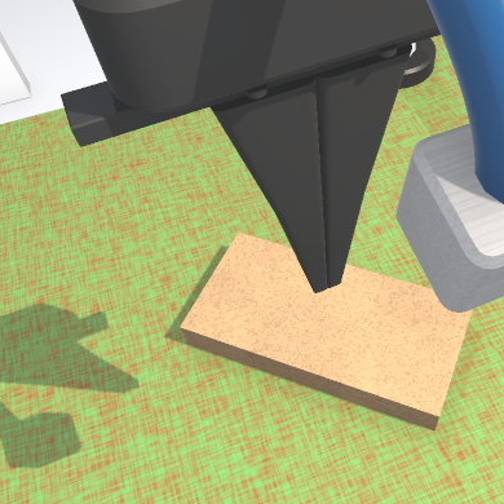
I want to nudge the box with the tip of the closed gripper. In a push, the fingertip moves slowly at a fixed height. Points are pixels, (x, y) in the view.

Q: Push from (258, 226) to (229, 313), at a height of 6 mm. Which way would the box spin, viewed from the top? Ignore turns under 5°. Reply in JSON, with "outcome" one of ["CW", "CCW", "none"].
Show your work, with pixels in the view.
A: In the view, it goes mostly down.
The center of mass is at (328, 323). Projected to the push's height, it's at (329, 328).
The push's line passes left of the center of mass.
Pushing down, left of the center of mass, turns it counterclockwise.
Answer: {"outcome": "CCW"}
